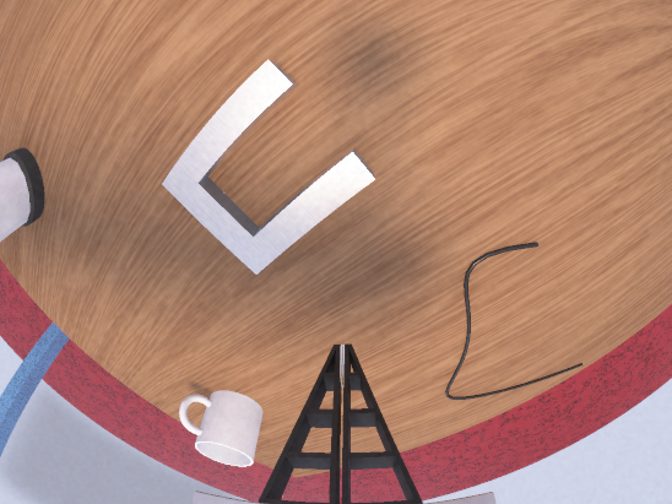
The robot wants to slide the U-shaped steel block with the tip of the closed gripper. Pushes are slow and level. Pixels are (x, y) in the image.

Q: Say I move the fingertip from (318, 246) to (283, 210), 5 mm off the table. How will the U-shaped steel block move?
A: It slides along with almost no turn.
